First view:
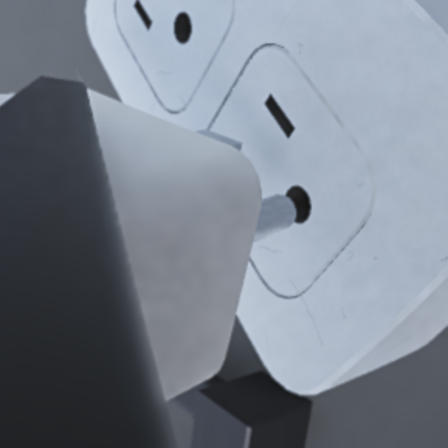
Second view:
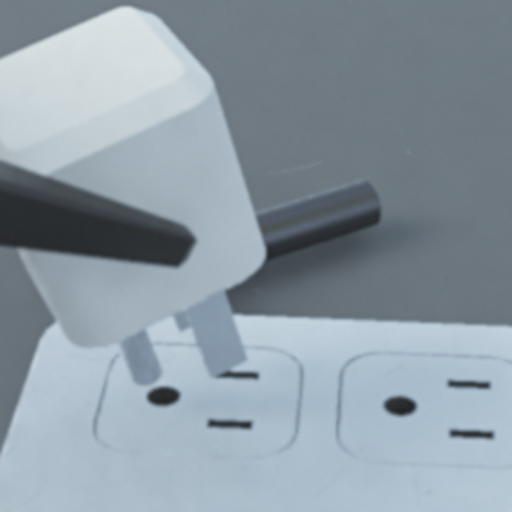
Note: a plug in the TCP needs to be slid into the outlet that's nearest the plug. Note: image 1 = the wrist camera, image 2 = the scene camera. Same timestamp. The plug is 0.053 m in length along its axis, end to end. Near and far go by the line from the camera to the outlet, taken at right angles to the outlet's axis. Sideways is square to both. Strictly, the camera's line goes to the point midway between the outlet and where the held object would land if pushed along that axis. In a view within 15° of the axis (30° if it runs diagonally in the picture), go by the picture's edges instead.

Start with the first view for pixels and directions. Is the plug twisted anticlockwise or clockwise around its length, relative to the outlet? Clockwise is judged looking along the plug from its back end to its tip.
anticlockwise

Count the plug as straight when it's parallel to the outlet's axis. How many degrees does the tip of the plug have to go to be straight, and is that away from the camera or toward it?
15°, toward the camera

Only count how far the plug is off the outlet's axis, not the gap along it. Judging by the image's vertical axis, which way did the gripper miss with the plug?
Down

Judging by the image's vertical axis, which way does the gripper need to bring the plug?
Up

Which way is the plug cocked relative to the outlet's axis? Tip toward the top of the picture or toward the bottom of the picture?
up

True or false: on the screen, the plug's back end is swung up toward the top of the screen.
False

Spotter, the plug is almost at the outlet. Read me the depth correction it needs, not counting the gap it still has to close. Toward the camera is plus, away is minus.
-1.2 mm

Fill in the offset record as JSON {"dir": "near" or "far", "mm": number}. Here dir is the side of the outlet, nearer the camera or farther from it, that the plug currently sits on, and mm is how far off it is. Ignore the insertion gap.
{"dir": "near", "mm": 1.2}
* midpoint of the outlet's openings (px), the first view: [276, 172]
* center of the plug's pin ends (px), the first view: [246, 196]
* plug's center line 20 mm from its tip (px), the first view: [143, 229]
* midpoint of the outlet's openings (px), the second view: [201, 397]
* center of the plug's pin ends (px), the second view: [182, 359]
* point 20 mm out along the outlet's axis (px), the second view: [197, 291]
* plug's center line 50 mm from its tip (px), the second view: [81, 96]
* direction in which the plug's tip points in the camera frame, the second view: [0.19, 0.72, 0.67]
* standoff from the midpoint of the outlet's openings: 6.9 mm
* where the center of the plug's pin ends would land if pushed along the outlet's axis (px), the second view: [184, 395]
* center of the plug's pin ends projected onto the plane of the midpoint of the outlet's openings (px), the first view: [284, 189]

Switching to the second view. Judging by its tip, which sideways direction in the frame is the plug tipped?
Right

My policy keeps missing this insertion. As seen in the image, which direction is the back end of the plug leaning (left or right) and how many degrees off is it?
Left, 14 degrees
